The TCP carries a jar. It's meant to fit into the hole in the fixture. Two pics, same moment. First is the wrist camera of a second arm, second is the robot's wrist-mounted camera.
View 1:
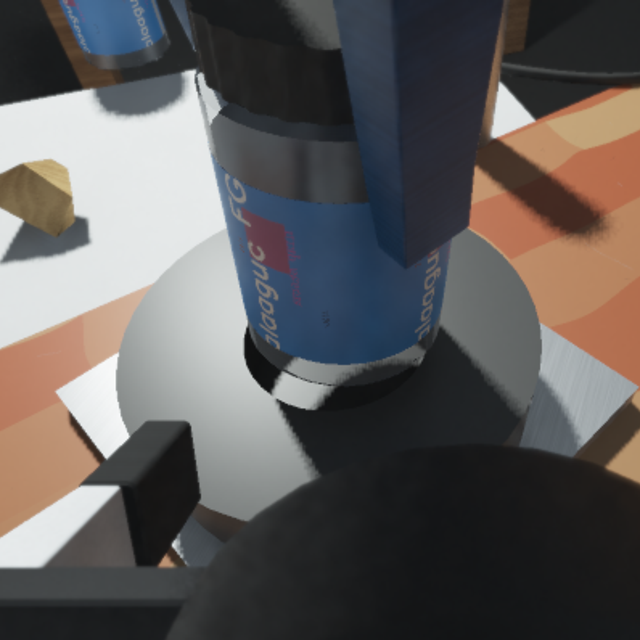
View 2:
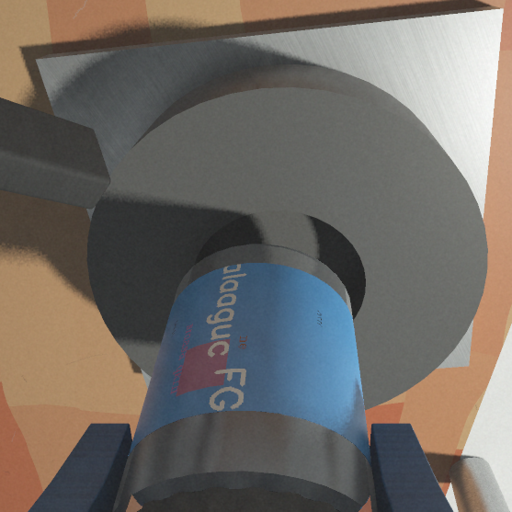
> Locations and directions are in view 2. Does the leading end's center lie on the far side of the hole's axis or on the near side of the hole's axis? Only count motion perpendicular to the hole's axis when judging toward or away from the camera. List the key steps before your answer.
View 2: leading end at (263,310), hole at (278,288)
View 1: leading end at (345,317), hole at (336,333)
Let g be the gap along the axis, d the offset away from view 2's camera, and s the offset to the right in view 2
s ≈ -4.5 mm
In view 2 it looks 7.2 mm out along the axis: 0.58 g + 0.82 d + 0.02 s = 7.2
In view 1 it looks 3.5 mm across the axis (right is positive): 0.93 d - 0.37 s = 3.5
Solving: g = 9.8 mm, d = 2.0 mm
Answer: far side

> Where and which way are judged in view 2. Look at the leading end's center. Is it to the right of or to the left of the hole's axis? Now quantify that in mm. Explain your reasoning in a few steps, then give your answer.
Leading end at (263,310), hole at (278,288)
Gap along the axis ≈ 9.8 mm
Pushed straight in, it lands at (265,292)
Its miss has a component of 13.6 px left
Scale that way ≈ 3.0 px/mm
Offset = 13.6 / 3.0 = 4.5 mm
Answer: left, 4.5 mm

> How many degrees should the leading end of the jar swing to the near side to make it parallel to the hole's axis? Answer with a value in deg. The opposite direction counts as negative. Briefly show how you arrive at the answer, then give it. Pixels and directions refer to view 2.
If it were straight, the jar would be seen about 38° from end-on
It's seen about 44° from end-on
Its rear end leans 44 - 38 = 6° to the far side, so its leading end points to the near side
Answer: -6
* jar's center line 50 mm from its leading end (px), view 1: (339,158)
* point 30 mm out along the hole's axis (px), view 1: (322,260)
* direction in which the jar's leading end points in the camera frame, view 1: [-0.05, 0.63, 0.77]
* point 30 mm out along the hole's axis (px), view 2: (275,350)
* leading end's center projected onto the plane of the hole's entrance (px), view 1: (349,339)

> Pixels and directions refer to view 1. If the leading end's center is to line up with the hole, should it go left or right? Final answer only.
left

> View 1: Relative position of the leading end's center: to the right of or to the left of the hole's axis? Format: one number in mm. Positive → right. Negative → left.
3.6
